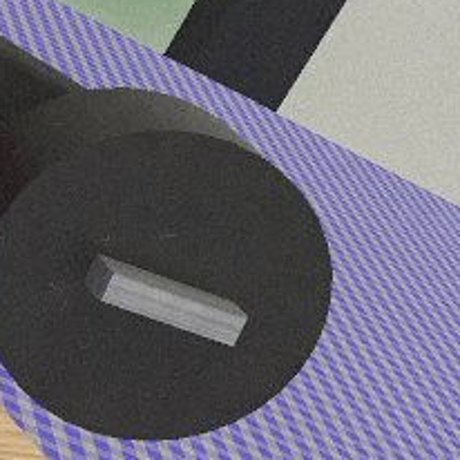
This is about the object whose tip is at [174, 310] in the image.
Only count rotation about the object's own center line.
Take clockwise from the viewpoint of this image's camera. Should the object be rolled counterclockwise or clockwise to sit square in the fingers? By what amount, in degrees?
6 degrees clockwise

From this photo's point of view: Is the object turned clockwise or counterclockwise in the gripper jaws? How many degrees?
6 degrees counterclockwise

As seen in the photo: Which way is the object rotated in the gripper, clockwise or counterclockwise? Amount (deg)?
6 degrees counterclockwise

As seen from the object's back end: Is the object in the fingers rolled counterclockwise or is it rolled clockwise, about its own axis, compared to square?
Clockwise
